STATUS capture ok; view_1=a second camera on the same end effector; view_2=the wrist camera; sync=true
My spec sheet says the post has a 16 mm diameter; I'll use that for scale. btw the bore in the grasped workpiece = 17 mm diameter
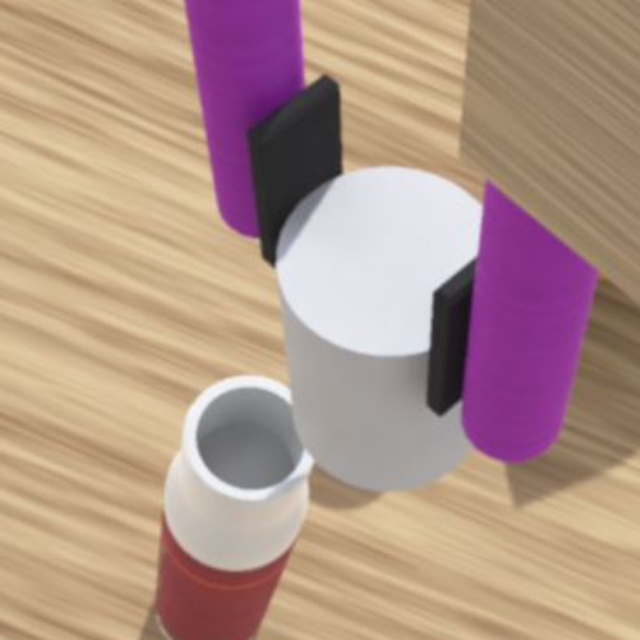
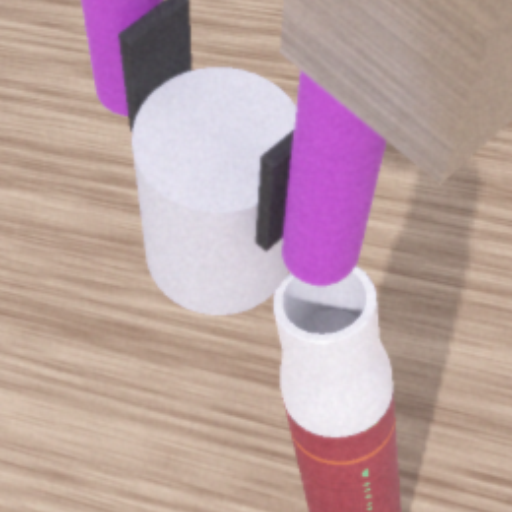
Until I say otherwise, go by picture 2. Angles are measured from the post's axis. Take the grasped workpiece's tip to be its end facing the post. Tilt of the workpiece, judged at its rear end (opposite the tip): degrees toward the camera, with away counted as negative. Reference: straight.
10°
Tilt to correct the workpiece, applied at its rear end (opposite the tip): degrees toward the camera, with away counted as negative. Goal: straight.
-10°
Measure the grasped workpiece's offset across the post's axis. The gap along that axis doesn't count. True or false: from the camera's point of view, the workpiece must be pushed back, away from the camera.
False
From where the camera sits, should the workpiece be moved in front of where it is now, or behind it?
in front
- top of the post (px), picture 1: (250,437)
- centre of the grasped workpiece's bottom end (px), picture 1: (388,406)
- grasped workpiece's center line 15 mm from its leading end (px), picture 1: (388,334)
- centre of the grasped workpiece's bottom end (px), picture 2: (219,249)
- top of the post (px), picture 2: (324,298)
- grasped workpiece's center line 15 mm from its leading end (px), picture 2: (219,195)
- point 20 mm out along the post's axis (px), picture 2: (312,217)
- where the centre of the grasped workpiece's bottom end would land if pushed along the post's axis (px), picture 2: (233,305)
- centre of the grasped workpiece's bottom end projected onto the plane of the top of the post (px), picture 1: (368,447)
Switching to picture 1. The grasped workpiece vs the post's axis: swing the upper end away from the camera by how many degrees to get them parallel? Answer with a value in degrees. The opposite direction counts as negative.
-6
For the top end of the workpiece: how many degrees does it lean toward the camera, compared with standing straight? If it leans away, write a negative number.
-6°
